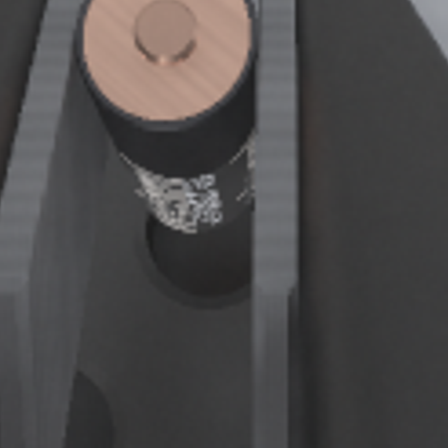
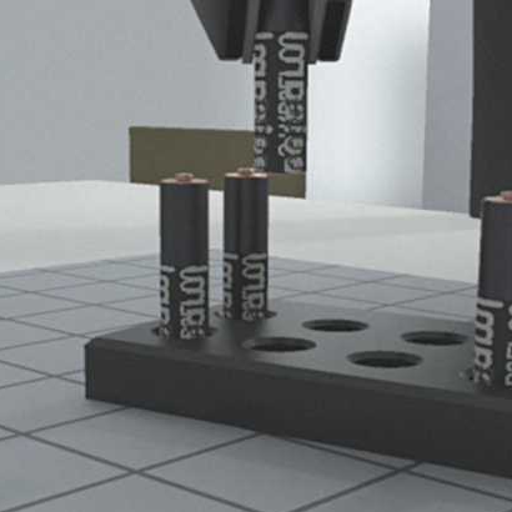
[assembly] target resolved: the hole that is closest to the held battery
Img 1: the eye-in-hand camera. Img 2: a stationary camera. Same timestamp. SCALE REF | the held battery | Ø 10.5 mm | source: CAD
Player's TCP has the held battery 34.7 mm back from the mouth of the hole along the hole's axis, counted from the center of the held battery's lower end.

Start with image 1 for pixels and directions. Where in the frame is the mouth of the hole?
[210, 224]
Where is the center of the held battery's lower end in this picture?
[197, 161]
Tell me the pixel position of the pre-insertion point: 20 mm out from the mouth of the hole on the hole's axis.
[201, 194]
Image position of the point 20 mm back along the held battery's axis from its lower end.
[186, 114]
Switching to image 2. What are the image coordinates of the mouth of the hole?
[279, 344]
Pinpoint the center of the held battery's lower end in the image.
[280, 172]
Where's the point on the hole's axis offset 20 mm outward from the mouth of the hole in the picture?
[280, 246]
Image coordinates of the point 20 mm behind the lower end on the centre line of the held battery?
[281, 68]
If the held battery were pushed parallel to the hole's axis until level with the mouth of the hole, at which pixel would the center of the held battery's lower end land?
[278, 344]
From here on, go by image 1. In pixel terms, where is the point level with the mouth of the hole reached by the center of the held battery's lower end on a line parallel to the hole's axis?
[213, 220]
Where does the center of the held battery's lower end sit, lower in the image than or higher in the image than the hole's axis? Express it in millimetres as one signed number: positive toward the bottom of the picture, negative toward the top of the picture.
-0.4
